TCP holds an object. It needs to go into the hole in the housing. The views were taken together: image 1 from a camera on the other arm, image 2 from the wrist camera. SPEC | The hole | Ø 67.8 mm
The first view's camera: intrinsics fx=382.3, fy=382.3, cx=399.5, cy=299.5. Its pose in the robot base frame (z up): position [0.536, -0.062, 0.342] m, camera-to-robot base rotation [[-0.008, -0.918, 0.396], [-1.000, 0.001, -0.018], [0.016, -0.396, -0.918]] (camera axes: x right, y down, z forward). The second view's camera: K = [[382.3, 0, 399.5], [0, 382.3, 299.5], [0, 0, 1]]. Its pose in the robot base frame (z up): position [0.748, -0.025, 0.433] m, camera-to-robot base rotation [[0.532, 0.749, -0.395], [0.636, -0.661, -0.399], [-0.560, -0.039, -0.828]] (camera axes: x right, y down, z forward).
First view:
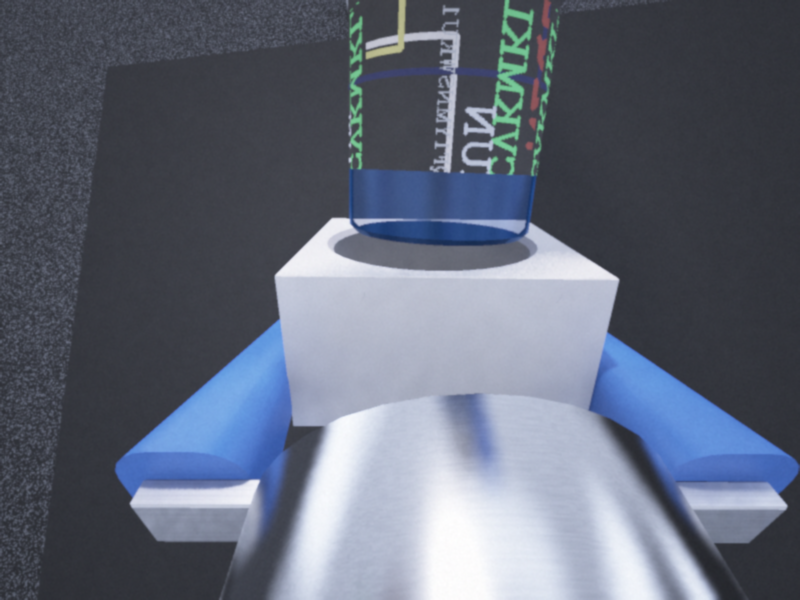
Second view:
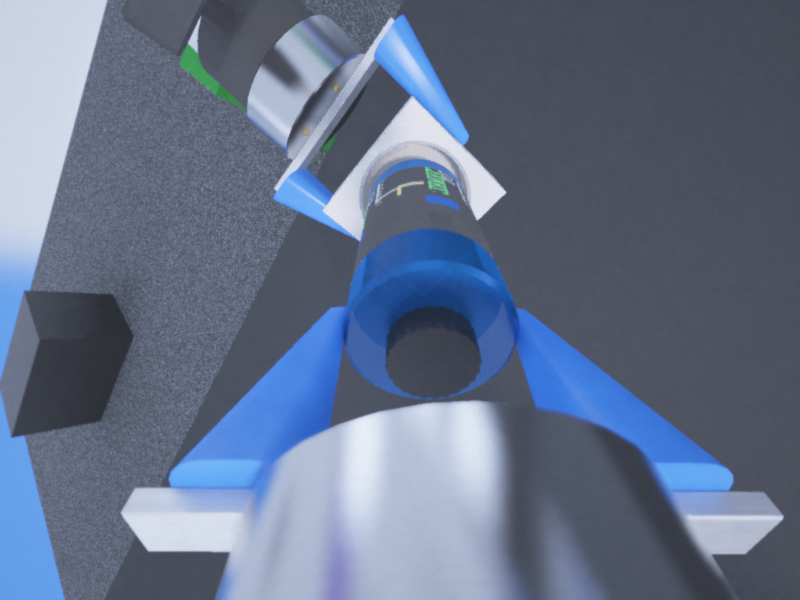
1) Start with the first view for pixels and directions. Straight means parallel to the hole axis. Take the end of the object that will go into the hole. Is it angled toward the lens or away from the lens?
Toward the lens

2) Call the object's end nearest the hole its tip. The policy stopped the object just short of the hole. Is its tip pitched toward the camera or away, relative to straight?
Its tip is pitched toward the camera.
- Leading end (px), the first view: (437, 230)
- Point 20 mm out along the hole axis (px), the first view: (432, 180)
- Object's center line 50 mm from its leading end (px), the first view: (447, 72)
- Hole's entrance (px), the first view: (430, 239)
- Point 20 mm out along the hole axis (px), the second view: (415, 209)
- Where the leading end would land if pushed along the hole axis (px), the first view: (436, 237)
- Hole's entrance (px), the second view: (414, 200)
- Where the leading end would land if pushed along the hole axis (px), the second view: (416, 207)

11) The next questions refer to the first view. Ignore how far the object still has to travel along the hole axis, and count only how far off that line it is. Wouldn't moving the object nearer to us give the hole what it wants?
Yes

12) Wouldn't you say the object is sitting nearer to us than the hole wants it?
No
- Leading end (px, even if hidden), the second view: (416, 208)
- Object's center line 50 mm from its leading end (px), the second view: (420, 241)

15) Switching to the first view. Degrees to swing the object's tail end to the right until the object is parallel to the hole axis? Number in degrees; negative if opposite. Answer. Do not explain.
-1.3
